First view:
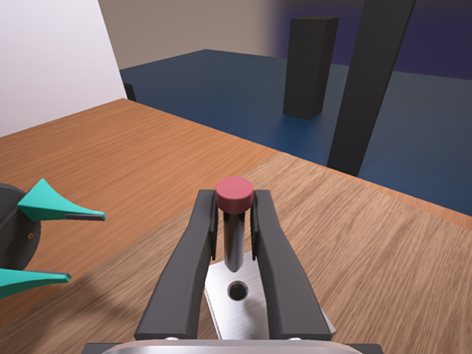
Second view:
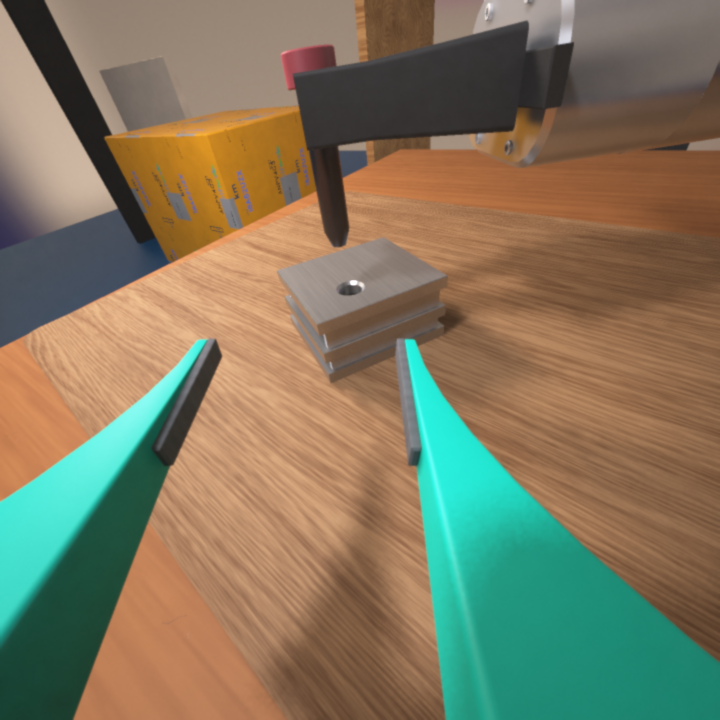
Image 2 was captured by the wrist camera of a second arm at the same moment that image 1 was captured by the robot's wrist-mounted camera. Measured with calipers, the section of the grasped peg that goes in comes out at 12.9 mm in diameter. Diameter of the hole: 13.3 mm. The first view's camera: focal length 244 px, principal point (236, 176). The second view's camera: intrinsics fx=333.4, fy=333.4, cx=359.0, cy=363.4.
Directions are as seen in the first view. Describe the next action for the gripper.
Tilt the grasped peg's upper end 3 deg left, pivoting on its tip. Move the grasped peg 1.8 mm right and 2.6 mm to the near side. Then guide it straight in.
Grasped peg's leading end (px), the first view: (233, 267)
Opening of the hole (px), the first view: (237, 290)
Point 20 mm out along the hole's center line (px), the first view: (236, 276)
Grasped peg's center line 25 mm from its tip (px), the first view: (233, 245)
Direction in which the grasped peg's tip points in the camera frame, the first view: [-0.01, 0.81, 0.59]
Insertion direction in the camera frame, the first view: [0.03, 0.80, 0.60]
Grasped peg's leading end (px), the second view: (339, 244)
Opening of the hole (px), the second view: (350, 288)
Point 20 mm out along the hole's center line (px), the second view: (345, 254)
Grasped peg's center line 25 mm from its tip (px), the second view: (330, 191)
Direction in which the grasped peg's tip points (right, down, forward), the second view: [0.12, 0.76, 0.64]
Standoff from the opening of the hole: 26.3 mm
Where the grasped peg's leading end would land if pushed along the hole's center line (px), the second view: (346, 290)
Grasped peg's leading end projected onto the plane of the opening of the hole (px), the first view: (235, 287)
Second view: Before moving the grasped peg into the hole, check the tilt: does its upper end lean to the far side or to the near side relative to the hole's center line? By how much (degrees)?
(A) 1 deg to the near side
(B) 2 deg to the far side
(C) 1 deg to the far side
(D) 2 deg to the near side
B
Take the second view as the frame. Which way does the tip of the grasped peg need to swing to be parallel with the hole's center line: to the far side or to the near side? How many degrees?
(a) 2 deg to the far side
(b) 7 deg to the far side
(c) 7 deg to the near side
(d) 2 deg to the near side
a
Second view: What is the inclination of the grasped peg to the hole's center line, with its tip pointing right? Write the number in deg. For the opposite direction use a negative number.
+1
